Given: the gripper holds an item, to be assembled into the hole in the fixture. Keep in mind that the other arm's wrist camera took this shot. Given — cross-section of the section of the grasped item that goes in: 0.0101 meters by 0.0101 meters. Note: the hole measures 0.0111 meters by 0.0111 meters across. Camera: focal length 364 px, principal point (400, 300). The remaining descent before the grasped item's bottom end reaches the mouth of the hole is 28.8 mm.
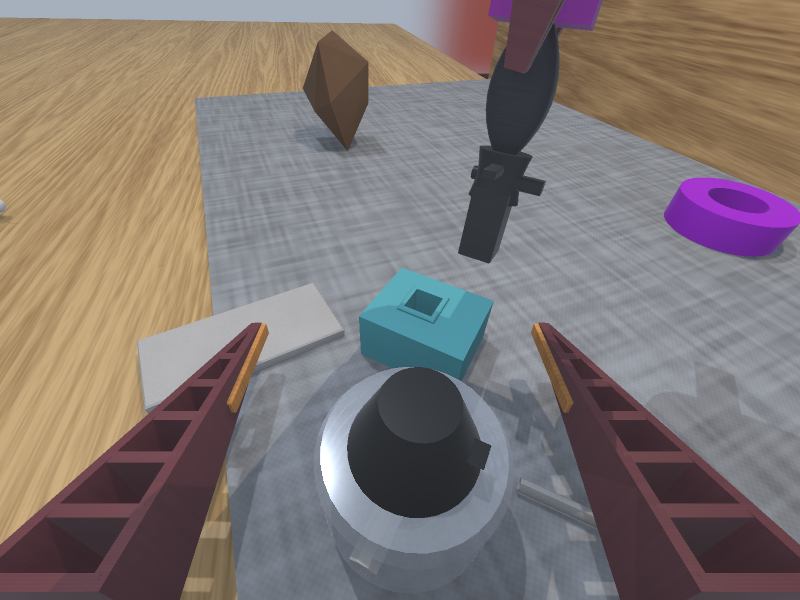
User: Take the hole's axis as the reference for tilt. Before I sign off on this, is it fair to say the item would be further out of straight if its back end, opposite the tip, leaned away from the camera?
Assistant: Yes

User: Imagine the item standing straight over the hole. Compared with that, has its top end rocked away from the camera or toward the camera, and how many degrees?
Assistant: Away from the camera, 11 degrees.

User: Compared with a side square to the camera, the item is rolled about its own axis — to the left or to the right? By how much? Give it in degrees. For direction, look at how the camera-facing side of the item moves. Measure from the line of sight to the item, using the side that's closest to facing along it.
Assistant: 11° left

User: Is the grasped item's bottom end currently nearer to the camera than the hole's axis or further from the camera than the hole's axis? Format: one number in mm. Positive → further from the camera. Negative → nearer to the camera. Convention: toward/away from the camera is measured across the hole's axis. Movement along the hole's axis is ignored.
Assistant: -4.9

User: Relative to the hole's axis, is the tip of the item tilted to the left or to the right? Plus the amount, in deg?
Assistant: 3° left

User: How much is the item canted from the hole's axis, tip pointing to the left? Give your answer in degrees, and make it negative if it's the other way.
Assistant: 3

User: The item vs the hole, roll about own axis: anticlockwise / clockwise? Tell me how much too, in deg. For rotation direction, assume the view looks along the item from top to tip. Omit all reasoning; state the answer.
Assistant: 0°

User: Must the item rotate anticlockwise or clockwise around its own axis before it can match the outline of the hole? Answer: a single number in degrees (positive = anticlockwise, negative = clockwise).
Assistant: 0

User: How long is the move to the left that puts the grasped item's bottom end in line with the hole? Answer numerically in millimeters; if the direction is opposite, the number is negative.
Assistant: 15.3
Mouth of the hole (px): (423, 302)
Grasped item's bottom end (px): (478, 253)
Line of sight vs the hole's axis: 47°
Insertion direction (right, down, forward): [-0.04, 0.73, 0.68]
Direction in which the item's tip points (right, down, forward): [-0.13, 0.83, 0.54]
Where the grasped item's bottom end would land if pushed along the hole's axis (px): (463, 318)
